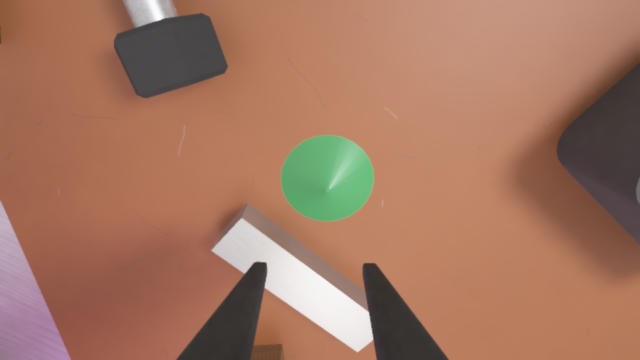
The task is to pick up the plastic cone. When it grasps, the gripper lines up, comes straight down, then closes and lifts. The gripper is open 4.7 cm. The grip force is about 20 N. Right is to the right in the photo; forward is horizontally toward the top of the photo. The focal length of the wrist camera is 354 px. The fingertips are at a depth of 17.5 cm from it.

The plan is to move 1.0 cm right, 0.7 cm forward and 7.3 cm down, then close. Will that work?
No

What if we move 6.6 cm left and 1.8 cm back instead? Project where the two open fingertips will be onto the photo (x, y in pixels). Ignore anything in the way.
(139, 297) and (231, 298)

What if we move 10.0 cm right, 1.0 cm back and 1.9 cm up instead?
(482, 310) and (584, 311)
